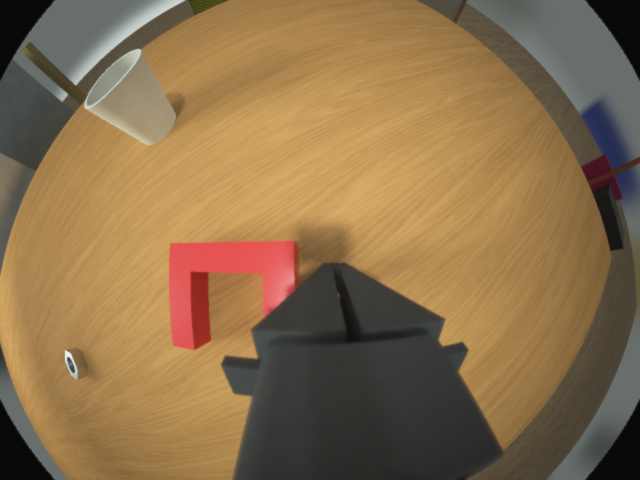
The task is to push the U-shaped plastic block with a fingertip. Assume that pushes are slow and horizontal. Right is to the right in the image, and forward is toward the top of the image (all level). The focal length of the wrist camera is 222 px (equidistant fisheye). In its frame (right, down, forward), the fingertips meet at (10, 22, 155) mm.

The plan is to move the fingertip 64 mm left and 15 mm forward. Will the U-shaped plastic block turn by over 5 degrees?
Yes

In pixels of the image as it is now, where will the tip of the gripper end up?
(246, 250)

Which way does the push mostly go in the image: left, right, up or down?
left

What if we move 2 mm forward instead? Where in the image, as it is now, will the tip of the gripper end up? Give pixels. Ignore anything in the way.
(334, 268)

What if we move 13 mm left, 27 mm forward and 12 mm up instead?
(315, 229)

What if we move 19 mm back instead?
(334, 299)

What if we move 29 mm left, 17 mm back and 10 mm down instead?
(294, 294)

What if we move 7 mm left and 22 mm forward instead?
(324, 241)

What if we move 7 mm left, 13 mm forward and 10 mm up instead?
(325, 252)
